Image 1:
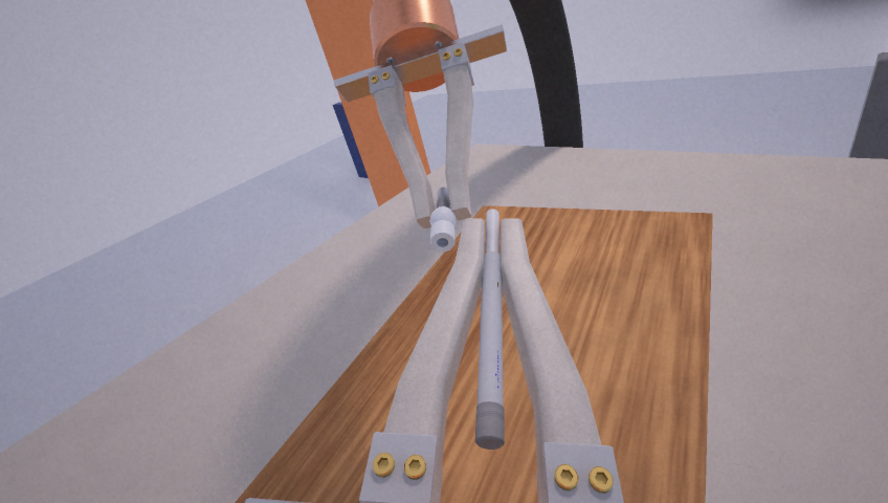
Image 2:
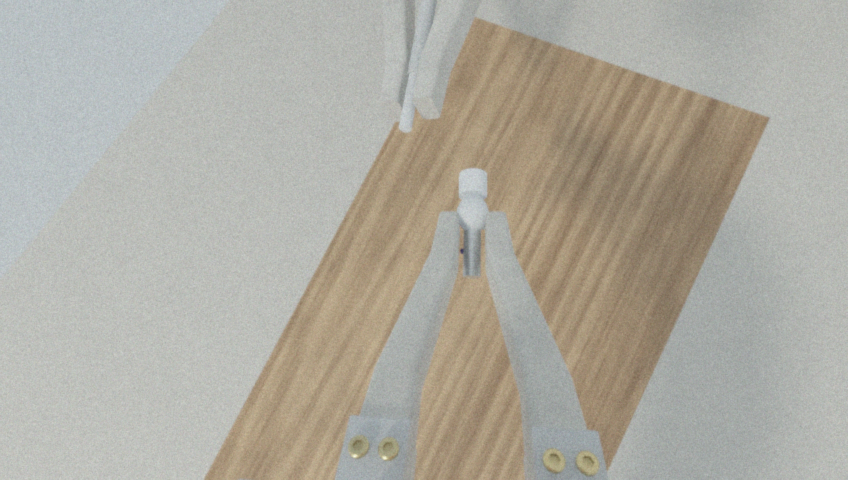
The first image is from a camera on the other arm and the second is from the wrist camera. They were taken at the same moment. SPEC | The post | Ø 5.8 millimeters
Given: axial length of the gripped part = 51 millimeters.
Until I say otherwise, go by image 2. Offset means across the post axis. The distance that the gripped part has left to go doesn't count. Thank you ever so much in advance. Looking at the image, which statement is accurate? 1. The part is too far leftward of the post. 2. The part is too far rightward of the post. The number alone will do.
2
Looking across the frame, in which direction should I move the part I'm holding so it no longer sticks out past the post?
To the left.
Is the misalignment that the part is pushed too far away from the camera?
Yes
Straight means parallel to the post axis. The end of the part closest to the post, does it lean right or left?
It leans left.
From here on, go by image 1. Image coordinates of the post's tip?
(492, 214)
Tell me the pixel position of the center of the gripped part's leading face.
(442, 242)
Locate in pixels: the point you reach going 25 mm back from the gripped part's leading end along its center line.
(443, 215)
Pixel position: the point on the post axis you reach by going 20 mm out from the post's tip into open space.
(493, 189)
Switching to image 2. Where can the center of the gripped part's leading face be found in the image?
(473, 174)
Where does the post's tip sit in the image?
(405, 128)
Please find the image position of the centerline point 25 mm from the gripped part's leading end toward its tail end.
(472, 222)
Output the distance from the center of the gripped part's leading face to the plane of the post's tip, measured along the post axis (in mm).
9.8 mm
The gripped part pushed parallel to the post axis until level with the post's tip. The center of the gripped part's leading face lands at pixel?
(475, 156)
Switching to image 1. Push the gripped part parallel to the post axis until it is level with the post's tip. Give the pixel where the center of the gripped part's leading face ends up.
(440, 255)
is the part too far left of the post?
yes
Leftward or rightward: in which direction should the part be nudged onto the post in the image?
Rightward
